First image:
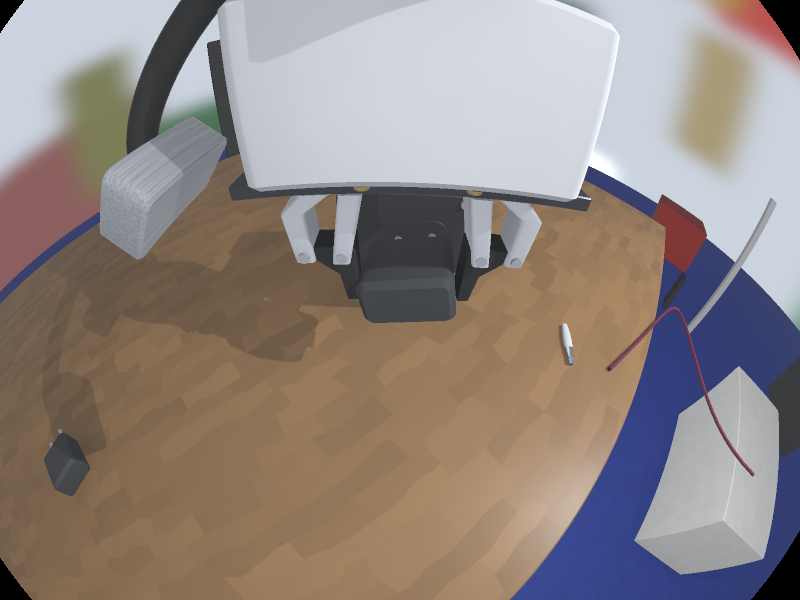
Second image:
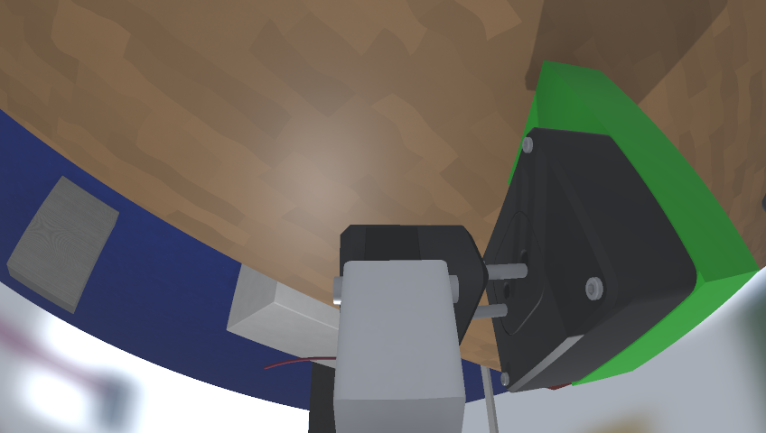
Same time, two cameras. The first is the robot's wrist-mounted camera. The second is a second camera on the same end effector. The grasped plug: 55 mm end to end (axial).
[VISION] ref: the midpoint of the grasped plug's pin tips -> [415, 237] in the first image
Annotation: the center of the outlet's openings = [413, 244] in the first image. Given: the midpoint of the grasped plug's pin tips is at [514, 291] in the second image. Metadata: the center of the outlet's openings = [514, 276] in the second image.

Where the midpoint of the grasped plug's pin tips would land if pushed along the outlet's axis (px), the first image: [415, 236]

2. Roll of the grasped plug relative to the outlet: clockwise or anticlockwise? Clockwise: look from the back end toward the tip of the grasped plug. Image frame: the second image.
Anticlockwise

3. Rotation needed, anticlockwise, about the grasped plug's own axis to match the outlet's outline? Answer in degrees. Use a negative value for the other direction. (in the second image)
-11
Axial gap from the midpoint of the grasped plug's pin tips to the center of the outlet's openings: 1.1 mm
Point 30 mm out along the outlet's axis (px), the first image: [414, 279]
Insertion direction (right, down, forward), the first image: [0.04, -0.72, 0.70]

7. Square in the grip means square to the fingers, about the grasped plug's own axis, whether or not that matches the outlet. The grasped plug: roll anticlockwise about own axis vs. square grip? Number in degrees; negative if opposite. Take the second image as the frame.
11

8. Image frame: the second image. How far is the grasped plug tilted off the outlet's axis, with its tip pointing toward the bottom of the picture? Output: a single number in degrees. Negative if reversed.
-1
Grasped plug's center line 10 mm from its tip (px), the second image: [487, 293]
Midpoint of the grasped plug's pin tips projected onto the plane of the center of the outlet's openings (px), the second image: [517, 291]
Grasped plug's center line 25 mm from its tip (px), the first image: [411, 263]
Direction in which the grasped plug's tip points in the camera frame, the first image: [0.13, -0.66, 0.74]

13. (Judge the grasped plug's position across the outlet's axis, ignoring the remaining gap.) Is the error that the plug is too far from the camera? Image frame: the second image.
No

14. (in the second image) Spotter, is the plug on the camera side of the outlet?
Yes
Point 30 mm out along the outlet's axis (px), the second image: [426, 279]

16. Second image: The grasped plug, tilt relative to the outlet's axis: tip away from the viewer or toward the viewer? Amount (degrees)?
Away, 7 degrees

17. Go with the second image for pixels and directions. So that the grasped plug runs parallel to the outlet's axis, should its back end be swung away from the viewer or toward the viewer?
Away

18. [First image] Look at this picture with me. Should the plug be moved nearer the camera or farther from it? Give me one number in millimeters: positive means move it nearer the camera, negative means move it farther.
-5.3 mm

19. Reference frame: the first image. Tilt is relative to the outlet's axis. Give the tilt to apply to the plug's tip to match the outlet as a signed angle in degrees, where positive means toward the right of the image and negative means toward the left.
-5°
